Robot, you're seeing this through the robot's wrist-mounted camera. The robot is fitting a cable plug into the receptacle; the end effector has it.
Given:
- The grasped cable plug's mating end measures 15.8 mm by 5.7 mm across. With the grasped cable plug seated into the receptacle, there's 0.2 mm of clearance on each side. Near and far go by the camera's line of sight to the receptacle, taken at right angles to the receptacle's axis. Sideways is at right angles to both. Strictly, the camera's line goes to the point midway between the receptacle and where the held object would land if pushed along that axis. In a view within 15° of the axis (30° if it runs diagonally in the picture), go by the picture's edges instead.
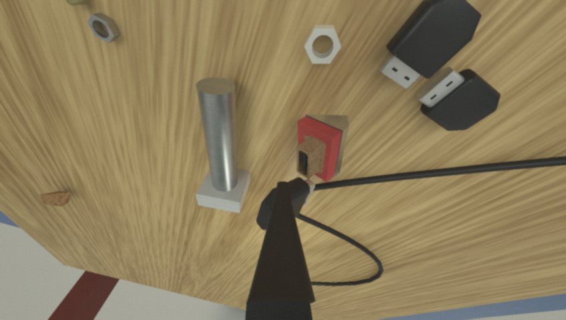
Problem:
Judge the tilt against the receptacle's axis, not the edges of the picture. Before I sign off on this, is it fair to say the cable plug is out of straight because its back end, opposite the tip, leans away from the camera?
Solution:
No
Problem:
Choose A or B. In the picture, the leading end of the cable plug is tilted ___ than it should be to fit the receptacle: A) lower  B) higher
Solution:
A
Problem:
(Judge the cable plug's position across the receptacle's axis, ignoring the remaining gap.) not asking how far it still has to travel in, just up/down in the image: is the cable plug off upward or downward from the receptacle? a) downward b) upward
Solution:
a
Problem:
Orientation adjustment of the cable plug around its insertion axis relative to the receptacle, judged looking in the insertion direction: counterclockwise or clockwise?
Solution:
counterclockwise
